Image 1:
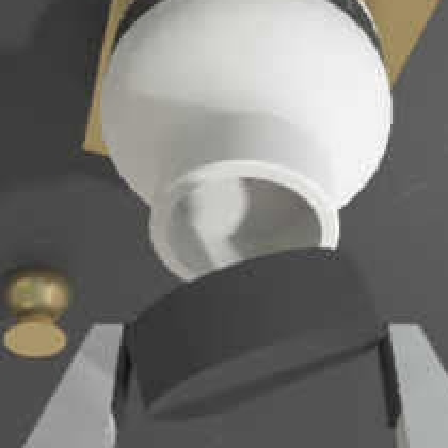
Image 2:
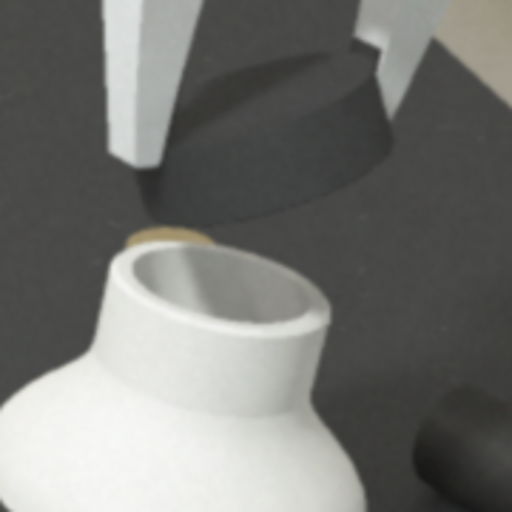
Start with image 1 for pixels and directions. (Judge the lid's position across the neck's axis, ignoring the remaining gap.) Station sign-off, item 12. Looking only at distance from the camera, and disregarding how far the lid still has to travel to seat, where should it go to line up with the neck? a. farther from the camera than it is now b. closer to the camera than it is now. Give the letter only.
a

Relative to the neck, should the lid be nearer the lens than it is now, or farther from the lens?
Farther

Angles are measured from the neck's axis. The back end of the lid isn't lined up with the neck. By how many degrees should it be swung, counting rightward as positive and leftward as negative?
-19.0°

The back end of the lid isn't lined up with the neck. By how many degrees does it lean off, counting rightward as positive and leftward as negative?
+19.0°

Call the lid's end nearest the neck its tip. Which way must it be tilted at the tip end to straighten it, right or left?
right

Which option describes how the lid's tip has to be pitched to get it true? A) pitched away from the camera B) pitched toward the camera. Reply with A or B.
A

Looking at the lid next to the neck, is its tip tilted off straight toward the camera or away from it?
Its tip is tilted off toward the camera.
